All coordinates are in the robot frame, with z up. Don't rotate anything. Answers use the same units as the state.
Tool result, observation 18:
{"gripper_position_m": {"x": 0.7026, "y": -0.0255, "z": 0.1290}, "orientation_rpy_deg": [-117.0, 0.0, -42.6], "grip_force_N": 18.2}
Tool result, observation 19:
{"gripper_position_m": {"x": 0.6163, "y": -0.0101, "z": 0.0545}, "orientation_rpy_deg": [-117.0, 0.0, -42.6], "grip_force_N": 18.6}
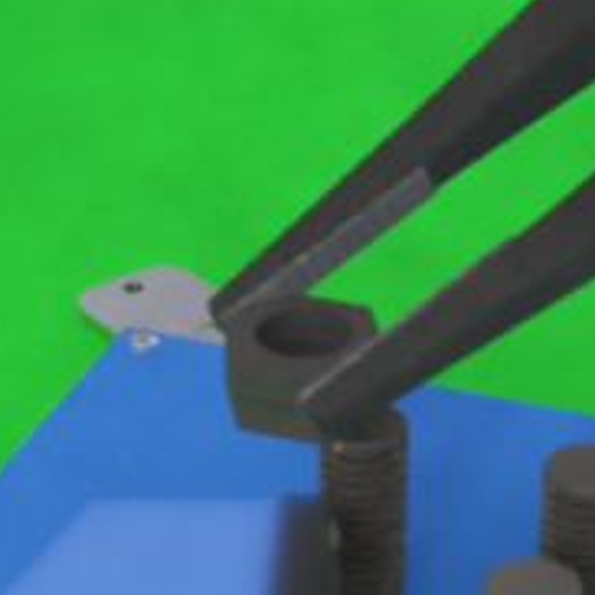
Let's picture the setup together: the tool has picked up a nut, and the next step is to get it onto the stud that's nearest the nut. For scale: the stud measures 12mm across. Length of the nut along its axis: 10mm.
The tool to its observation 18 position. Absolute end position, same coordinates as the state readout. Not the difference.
{"x": 0.7026, "y": -0.0255, "z": 0.1290}

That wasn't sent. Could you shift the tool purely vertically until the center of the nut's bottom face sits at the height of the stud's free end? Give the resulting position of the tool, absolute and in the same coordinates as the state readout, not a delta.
{"x": 0.6163, "y": -0.0101, "z": 0.0535}
